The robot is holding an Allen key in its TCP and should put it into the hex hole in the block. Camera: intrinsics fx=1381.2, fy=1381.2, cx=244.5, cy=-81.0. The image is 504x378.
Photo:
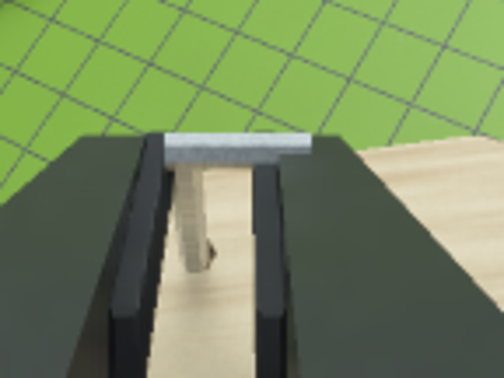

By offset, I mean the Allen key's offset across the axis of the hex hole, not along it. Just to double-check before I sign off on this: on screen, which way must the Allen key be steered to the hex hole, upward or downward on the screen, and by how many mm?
Upward, 1 mm

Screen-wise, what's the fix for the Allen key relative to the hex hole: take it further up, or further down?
Take it further up on the screen.

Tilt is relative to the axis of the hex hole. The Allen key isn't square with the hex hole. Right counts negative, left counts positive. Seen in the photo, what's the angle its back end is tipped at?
-17°

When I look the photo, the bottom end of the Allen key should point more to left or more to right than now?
right

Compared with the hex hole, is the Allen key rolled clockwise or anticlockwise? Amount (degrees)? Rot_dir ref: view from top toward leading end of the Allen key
Unclear from this view: somewhere between 21° clockwise and 9° anticlockwise. I'd look again from closer, or from another side.

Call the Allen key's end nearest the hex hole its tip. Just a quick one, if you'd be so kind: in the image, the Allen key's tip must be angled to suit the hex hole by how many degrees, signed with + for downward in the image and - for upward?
+5°

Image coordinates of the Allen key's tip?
x=194, y=260

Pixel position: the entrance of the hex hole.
x=199, y=255

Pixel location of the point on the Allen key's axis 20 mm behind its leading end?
x=188, y=201

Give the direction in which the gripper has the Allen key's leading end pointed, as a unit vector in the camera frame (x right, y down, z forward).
[0.00, 0.51, 0.86]

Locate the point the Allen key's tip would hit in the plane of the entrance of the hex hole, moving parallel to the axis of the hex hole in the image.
x=200, y=267
